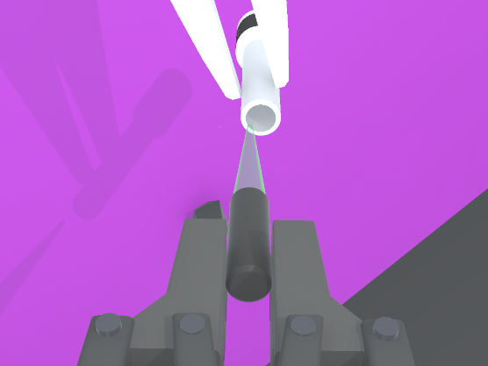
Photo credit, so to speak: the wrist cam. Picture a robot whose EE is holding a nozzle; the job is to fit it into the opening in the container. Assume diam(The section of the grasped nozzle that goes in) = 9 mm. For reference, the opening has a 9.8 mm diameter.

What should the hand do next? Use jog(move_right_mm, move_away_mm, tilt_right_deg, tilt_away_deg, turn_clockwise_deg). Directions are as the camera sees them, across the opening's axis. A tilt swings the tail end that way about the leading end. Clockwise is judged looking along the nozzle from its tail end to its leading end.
jog(3.4, 2.4, 0, 5, 0)
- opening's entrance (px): (260, 118)
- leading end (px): (250, 126)
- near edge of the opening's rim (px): (260, 104)
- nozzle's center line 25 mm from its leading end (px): (249, 163)
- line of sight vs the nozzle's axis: 24°
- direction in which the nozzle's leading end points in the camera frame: [-0.01, -0.58, 0.81]
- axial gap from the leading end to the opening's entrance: 9.7 mm
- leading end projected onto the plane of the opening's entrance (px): (250, 111)
